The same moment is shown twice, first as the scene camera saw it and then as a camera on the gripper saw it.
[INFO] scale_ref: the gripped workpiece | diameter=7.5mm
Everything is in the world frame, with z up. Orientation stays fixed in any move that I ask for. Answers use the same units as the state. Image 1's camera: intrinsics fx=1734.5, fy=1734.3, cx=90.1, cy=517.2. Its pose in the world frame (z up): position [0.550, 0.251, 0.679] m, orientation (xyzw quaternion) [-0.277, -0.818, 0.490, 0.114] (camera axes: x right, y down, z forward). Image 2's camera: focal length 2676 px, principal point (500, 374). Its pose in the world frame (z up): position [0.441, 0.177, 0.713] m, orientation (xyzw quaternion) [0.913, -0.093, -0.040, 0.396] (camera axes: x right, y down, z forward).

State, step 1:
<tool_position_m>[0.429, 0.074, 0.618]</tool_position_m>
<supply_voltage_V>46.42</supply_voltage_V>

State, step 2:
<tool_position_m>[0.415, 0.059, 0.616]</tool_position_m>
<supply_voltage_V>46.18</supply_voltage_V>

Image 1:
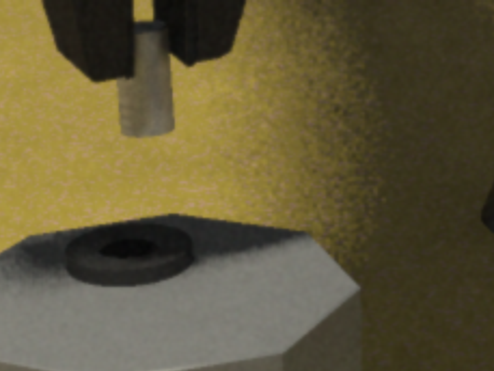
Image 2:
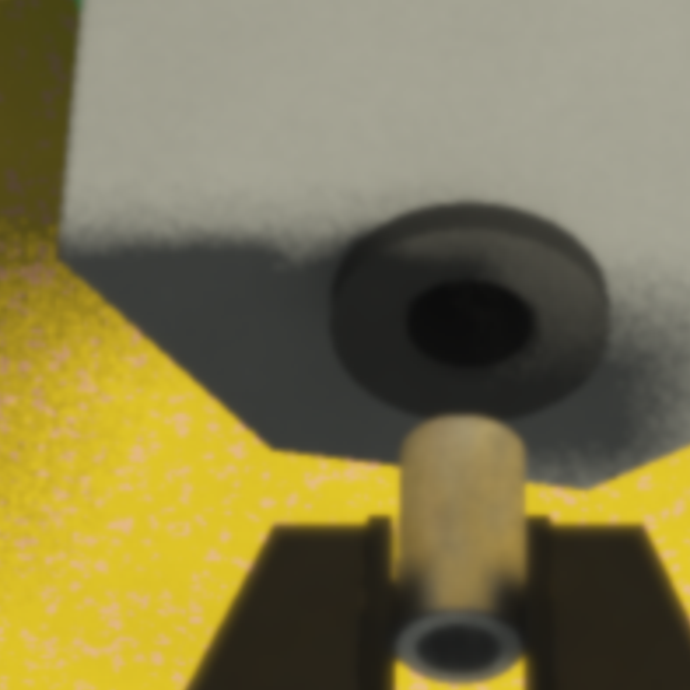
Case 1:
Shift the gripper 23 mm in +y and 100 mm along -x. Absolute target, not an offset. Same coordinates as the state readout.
[0.315, 0.082, 0.616]
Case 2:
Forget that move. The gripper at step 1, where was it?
[0.429, 0.074, 0.618]
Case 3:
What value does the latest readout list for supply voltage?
46.18 V
